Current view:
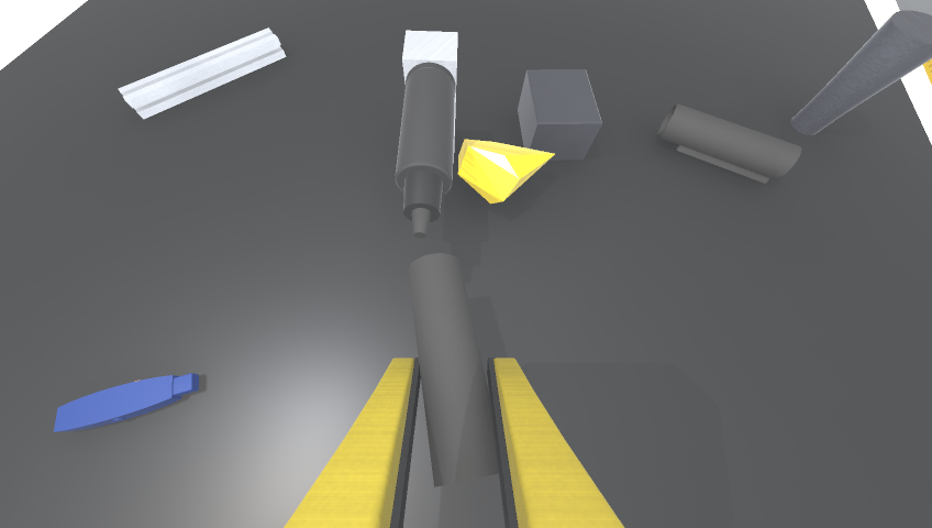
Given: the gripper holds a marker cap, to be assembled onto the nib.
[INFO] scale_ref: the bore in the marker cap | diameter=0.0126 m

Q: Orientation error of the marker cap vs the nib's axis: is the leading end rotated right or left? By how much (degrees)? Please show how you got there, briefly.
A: Leading end at [434, 267]
50 mm back along its center line: [470, 477]
If it were straight, that would be at [423, 479]
The difference has a component of 43.4 px right
At about 4.79 px/mm, that's 43.4 / 4.79 = 9.1 mm
Its rear end leans asin(9.1 / 50) = 10° that way, so its leading end points left
So: Left, 10 degrees
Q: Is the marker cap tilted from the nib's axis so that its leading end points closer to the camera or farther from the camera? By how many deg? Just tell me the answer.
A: Farther, 9 degrees
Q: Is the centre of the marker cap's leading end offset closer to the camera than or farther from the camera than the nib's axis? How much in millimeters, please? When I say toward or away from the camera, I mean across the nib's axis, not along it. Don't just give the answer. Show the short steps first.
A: Leading end at [434, 267], nib at [420, 235]
Gap along the axis ≈ 6.2 mm
Pushed straight on, it lands at [435, 247]
Its miss has a component of 11.3 px farther from the camera
Scale that way ≈ 1.69 px/mm
Offset = 11.3 / 1.69 = 6.7 mm
So: Farther, 6.7 mm
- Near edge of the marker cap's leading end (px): [434, 252]
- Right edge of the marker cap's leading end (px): [459, 264]
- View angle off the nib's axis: 61 degrees
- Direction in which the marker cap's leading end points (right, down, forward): [-0.18, -0.83, 0.53]
